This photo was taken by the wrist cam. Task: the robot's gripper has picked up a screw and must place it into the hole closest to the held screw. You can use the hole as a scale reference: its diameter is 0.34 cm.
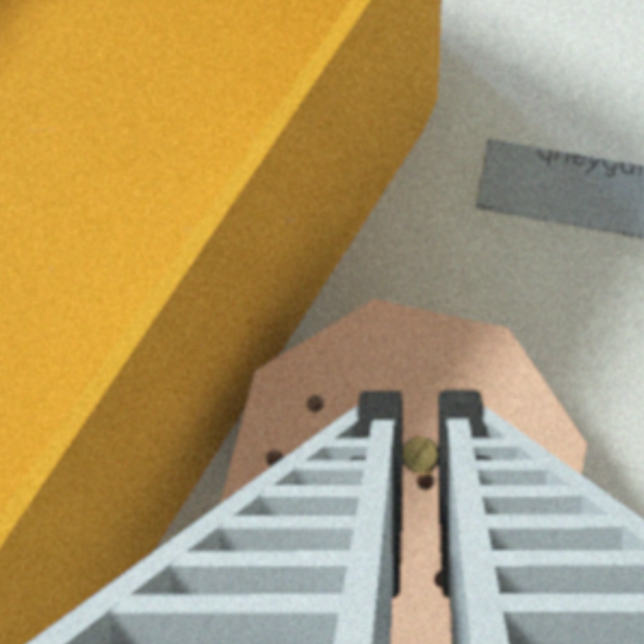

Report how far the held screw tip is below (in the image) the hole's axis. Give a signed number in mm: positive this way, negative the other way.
-1
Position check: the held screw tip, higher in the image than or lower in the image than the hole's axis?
higher
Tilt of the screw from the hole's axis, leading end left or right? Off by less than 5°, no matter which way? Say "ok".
ok
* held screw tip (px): (425, 468)
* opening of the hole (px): (425, 481)
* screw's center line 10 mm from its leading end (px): (422, 460)
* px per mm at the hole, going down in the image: 5.6
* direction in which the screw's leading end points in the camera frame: [0.06, 0.25, 0.97]
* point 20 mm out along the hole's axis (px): (426, 466)
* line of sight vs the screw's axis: 8°
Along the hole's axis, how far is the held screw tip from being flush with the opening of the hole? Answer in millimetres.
Unclear from nearly end-on: about 9 to 29 mm. A side view would help.
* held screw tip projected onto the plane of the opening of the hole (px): (425, 477)
